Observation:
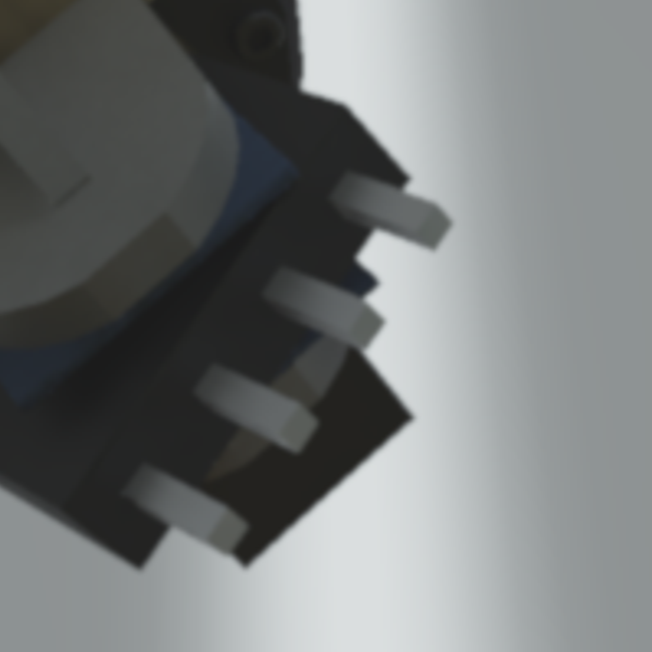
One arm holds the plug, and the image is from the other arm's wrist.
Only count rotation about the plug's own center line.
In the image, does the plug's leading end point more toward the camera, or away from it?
toward

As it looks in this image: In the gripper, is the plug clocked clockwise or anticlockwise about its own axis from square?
anticlockwise

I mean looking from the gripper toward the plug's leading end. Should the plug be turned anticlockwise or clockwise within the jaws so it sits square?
anticlockwise
